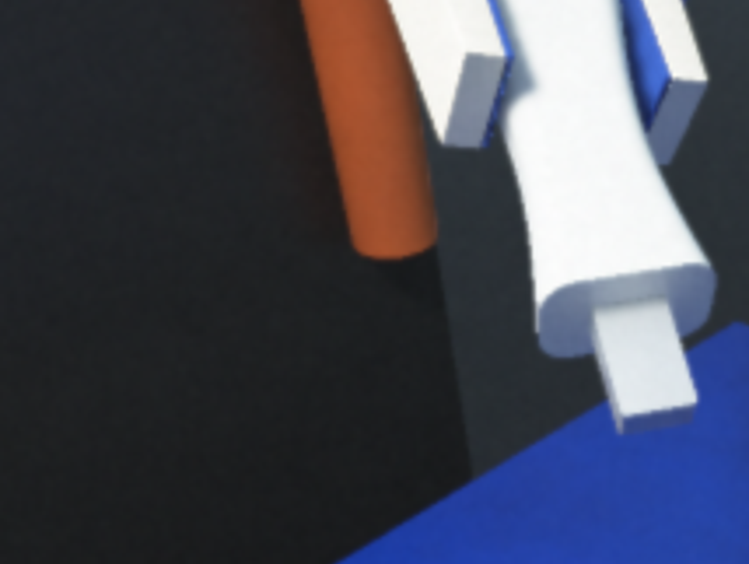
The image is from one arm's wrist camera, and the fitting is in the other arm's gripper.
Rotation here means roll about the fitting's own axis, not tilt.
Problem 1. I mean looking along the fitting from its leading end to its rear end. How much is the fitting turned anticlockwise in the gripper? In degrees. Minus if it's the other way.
17
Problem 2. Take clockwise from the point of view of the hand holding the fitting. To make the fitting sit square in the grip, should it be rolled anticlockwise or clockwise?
Anticlockwise
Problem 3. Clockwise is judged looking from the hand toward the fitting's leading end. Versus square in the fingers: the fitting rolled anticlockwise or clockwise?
Clockwise
